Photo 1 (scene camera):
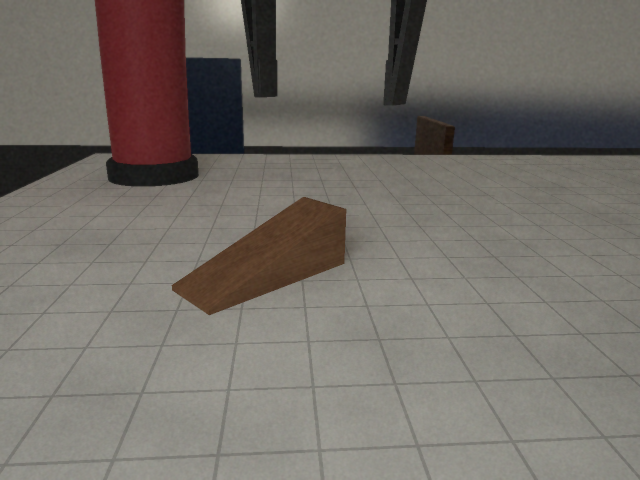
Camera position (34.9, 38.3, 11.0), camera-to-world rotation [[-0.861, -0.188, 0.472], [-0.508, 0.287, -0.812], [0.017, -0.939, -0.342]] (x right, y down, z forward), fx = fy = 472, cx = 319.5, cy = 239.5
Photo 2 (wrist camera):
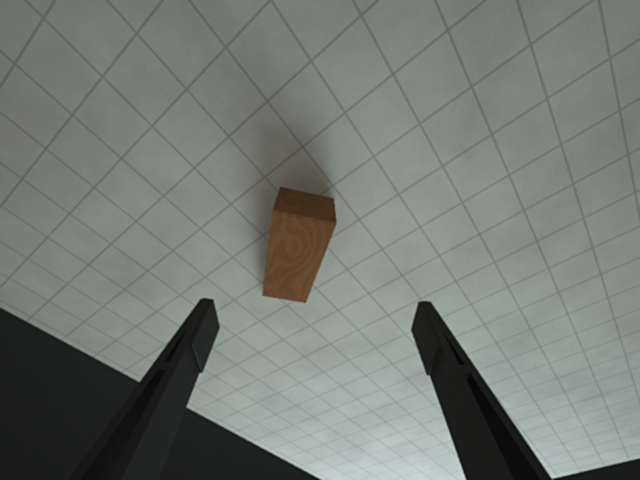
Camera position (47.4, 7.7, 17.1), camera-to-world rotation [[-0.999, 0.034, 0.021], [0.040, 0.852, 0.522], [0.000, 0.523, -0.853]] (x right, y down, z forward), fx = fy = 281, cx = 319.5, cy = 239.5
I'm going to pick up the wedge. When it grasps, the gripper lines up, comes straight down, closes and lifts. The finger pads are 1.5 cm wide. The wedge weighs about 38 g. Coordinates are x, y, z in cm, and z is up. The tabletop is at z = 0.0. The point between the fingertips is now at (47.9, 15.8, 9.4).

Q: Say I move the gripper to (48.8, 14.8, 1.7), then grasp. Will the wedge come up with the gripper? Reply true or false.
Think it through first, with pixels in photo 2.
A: Open fingertips: (237, 206) and (363, 208)
Their height above the table: 1.7 cm
Way in: clear.
The fingers overlap it by 1.8 cm from their tips.
Width at the pads: 3.6 cm
Once gripped, the pads press on it about 5° from head-on.
Weight: about 38 g
Center of mass: (296, 244), 3.0 cm horizontally from the middle of where it's gripped
The pads can hold that.
Answer: true
